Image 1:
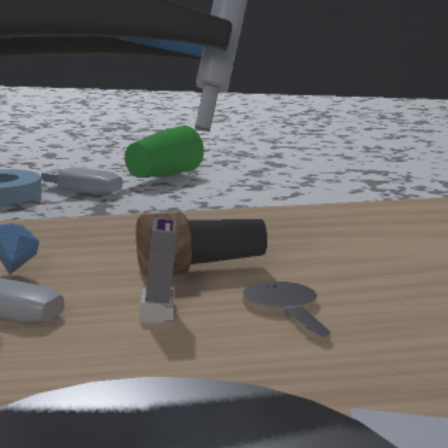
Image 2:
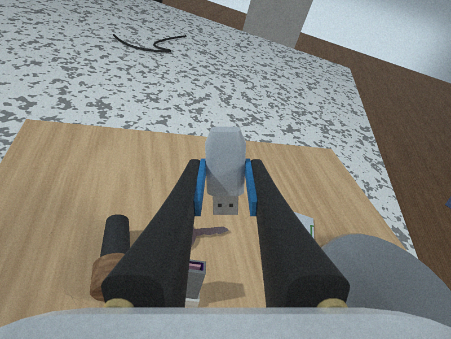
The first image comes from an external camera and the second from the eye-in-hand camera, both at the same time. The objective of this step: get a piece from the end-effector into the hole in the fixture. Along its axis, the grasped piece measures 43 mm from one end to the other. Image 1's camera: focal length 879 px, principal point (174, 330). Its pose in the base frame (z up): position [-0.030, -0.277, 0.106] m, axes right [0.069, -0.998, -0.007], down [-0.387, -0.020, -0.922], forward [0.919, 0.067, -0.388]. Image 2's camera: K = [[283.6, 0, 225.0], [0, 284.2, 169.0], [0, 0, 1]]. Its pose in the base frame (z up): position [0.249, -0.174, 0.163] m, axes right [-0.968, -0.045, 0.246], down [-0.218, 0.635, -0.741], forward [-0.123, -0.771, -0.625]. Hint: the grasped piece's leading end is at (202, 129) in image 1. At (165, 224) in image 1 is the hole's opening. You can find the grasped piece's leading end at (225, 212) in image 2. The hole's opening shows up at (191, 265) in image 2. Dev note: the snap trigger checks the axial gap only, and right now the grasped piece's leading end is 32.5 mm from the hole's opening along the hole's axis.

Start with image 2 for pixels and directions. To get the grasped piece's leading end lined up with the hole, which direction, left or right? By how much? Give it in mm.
8.3 mm left
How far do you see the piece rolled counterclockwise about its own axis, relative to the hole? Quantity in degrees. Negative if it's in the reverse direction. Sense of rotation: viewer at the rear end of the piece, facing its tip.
-3
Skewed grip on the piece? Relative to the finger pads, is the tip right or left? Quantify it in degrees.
0°
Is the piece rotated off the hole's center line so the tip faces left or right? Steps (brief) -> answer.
Tip at (225, 212)
30 mm back along its center line: (225, 156)
If it were straight, that would be at (242, 161)
The difference has a component of 17.7 px left
At about 2.3 px/mm, that's 17.7 / 2.3 = 7.7 mm
Its rear end leans asin(7.7 / 30) = 15° that way, so its tip points right
So: right
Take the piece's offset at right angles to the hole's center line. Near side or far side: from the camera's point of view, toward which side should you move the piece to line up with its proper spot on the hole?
Near side
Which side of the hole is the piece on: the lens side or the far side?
the far side
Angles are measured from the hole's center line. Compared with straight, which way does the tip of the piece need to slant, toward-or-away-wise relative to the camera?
Away from the camera
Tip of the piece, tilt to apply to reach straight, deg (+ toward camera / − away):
-3°
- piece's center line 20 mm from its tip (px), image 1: (217, 59)
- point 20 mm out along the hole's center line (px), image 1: (171, 161)
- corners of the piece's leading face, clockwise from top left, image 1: (194, 125), (210, 129), (209, 132), (195, 129)
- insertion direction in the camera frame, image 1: [-0.11, 0.92, 0.39]
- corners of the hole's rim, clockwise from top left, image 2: (180, 259), (203, 262), (203, 270), (179, 267)
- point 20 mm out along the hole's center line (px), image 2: (199, 239)
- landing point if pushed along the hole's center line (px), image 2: (211, 255)
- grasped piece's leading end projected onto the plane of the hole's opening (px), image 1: (189, 236)
